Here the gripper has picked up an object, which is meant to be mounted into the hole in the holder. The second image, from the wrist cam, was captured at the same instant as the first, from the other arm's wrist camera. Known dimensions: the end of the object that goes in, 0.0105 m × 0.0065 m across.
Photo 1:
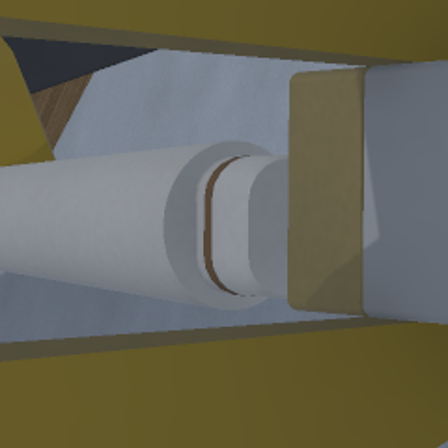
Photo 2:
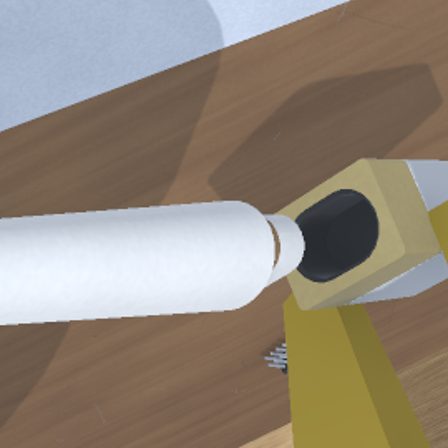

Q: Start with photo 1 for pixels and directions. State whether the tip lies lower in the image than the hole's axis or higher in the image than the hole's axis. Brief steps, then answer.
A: Tip at [288, 226], hole at [367, 191]
Gap along the axis ≈ 9.0 mm
Pushed straight in, it lands at [362, 229]
Its miss has a component of 37.8 px toward the bottom of the picture
Scale that way ≈ 14.46 px/mm
Offset = 37.8 / 14.46 = 2.6 mm
=> Lower

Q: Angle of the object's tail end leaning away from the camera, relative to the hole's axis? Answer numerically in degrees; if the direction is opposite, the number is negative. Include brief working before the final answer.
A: Tip at [288, 226]
30 mm back along its center line: [88, 221]
If it were straight, that would be at [88, 220]
The difference has a component of 0.0 px further from the camera
At about 12.33 px/mm, that's 0.0 / 12.33 = 0.0 mm
Its tail end leans asin(0.0 / 30) = 0° that way
=> 0

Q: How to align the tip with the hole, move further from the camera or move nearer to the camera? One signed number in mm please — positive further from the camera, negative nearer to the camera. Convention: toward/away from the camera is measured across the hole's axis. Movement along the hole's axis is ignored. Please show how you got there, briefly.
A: Photo 1: tip at [288, 226], hole at [367, 191]
Photo 2: tip at [268, 253], hole at [332, 236]
Let g be the gap along the axis, d the offset away from photo 1's camera, and s the offset downward in photo 1
s ≈ 2.6 mm
In photo 1 it looks 5.4 mm out along the axis: 0.56 g - 0.83 d + 0.02 s = 5.4
In photo 2 it looks 7.0 mm out along the axis: 0.57 g + 0.34 d + 0.75 s = 7.0
Solving: g = 9.1 mm, d = -0.3 mm
=> 0.3
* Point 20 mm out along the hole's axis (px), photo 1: [212, 190]
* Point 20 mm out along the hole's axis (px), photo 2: [217, 243]
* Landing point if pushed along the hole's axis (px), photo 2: [316, 249]

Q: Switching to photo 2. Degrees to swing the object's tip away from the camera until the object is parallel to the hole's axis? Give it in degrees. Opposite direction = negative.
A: 0
